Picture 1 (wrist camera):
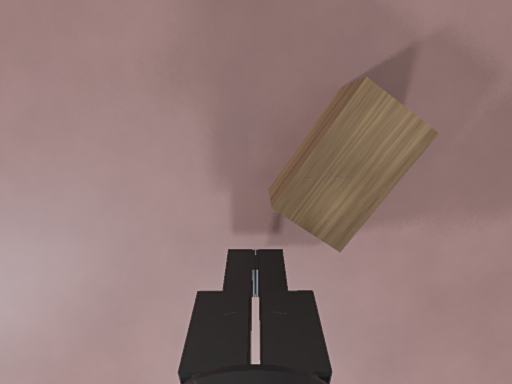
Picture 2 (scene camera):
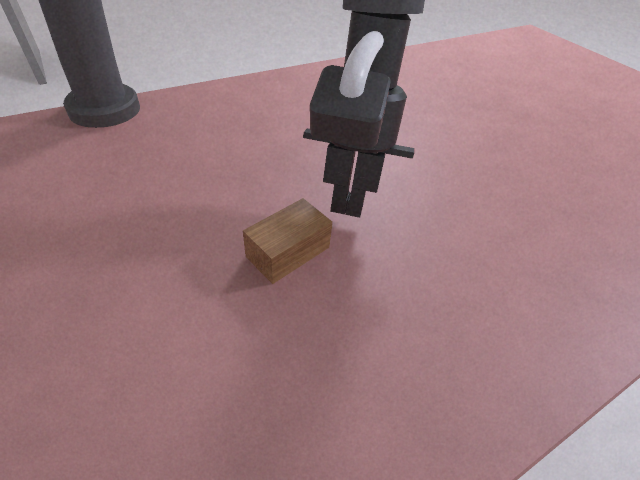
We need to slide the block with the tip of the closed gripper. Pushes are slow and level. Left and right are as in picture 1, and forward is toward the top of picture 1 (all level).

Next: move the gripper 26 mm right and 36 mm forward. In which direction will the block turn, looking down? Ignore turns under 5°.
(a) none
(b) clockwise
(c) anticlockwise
a
